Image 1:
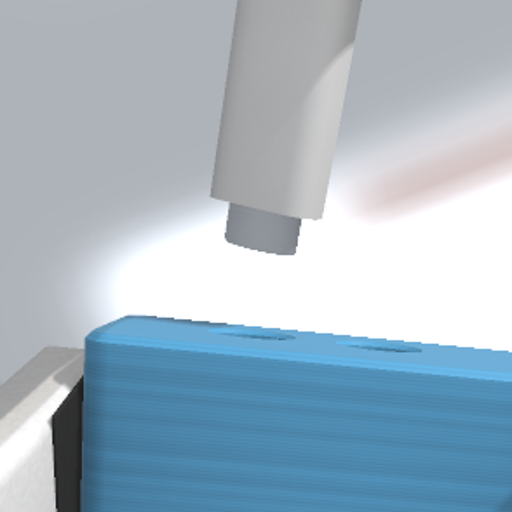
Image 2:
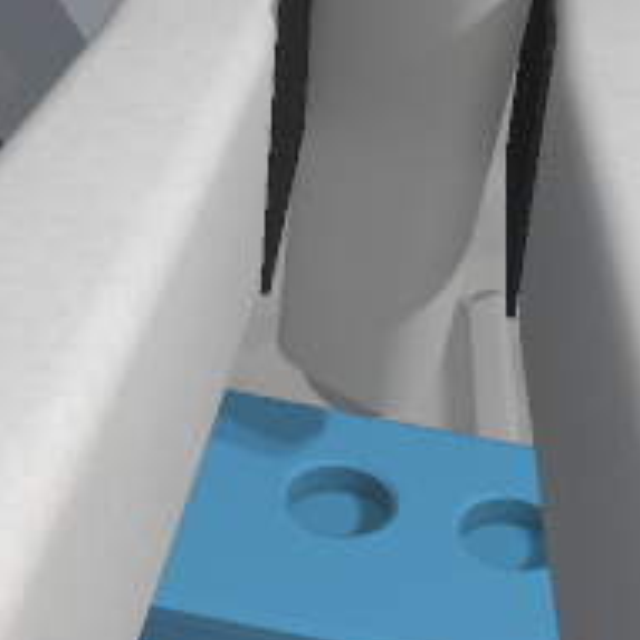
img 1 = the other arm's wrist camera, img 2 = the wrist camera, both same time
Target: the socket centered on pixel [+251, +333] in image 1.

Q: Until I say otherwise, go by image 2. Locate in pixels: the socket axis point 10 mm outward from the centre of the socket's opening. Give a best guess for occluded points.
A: (340, 445)
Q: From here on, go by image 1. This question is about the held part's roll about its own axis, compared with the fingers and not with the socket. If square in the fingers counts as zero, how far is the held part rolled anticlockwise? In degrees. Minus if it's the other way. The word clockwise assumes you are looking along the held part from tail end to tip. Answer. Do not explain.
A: -25
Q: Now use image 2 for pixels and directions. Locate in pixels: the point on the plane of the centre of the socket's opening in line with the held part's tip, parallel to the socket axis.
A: (351, 445)
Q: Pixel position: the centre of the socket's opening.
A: (339, 496)
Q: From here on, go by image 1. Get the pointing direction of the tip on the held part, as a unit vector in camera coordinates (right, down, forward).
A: [-0.20, 0.92, 0.34]
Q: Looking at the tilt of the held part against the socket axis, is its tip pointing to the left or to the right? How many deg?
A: left, 5°
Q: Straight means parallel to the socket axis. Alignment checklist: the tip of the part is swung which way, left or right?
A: left
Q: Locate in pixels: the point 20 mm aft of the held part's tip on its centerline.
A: (281, 110)
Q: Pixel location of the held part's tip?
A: (259, 248)
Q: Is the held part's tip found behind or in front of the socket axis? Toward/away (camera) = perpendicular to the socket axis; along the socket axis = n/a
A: behind
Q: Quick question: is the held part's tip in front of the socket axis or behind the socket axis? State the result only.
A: behind
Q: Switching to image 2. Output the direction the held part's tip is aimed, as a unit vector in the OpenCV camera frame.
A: [-0.15, 0.61, 0.78]
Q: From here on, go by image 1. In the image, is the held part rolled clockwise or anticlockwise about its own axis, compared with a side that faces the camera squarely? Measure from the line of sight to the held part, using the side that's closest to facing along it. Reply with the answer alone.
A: clockwise
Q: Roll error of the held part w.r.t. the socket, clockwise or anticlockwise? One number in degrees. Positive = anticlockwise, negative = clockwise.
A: -17
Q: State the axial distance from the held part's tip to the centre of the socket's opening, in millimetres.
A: 12 mm
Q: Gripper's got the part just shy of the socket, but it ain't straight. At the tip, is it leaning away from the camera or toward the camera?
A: Away
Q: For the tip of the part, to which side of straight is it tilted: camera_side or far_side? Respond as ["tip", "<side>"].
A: ["tip", "far_side"]
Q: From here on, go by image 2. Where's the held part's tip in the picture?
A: (352, 380)
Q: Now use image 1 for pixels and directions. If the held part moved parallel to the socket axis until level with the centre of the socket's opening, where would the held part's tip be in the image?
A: (254, 328)
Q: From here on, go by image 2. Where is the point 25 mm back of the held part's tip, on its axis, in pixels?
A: (375, 251)
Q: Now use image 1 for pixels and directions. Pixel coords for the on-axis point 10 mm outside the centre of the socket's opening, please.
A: (256, 265)
